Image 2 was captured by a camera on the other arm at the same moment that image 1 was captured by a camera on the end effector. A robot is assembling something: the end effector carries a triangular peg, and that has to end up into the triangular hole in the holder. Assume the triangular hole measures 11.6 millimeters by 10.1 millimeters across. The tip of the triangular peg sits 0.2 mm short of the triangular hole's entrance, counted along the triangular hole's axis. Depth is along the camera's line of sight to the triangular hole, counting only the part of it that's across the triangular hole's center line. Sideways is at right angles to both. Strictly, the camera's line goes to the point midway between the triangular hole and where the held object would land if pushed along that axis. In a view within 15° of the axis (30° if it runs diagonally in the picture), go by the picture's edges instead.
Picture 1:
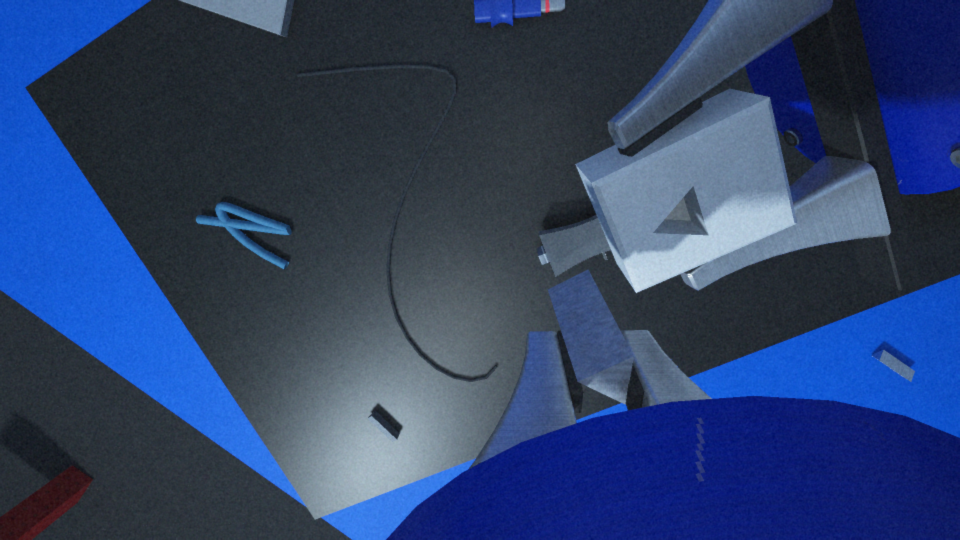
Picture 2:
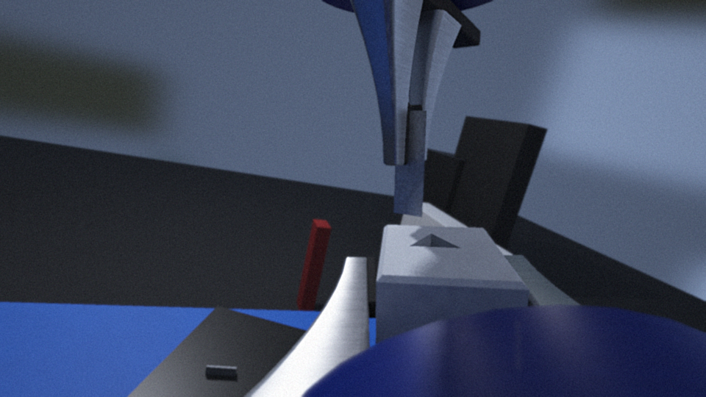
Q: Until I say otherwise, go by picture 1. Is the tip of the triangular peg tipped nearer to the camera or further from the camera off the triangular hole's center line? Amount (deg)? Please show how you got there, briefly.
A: Tip at x=573, y=289
30 mm back along its center line: x=611, y=379
If it were straight, that would be at x=611, y=379
The difference has a component of 0.0 px further from the camera
At about 5.14 px/mm, that's 0.0 / 5.14 = 0.0 mm
Its back end leans asin(0.0 / 30) = 0° that way
Answer: 0°
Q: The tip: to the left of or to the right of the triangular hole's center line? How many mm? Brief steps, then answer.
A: Tip at x=573, y=289, triangular hole at x=684, y=218
Gap along the axis ≈ 0.2 mm
Pushed straight in, it lands at x=573, y=289
Its miss has a component of 131.9 px to the left
Scale that way ≈ 5.04 px/mm
Offset = 131.9 / 5.04 = 26.2 mm
Answer: 26.2 mm left
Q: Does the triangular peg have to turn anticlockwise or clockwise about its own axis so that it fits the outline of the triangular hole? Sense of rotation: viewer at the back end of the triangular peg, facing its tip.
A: Anticlockwise
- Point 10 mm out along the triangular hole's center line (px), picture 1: x=707, y=237
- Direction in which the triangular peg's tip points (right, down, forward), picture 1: [-0.03, -0.45, 0.89]
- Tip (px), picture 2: x=411, y=212
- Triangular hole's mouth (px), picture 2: x=433, y=242
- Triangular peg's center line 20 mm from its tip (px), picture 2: x=413, y=147
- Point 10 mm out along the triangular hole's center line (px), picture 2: x=435, y=201
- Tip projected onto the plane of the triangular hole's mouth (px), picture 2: x=411, y=213
